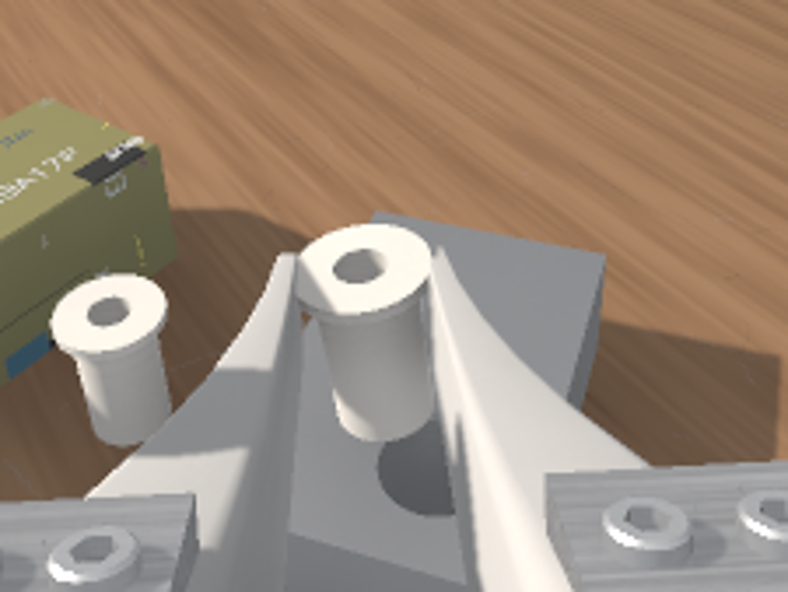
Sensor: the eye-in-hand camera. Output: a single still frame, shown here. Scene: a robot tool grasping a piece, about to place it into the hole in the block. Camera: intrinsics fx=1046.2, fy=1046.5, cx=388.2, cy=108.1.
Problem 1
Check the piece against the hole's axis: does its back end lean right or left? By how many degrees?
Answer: 6 deg left
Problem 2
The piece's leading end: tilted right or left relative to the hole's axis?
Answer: Right
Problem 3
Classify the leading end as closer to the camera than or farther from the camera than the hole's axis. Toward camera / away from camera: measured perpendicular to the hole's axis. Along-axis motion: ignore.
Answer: Farther
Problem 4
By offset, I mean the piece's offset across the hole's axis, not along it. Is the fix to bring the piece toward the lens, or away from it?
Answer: Toward the lens, 5 mm.
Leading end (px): (386, 404)
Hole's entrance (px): (437, 465)
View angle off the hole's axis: 40 deg
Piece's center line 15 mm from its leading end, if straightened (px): (382, 331)
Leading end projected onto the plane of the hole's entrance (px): (387, 440)
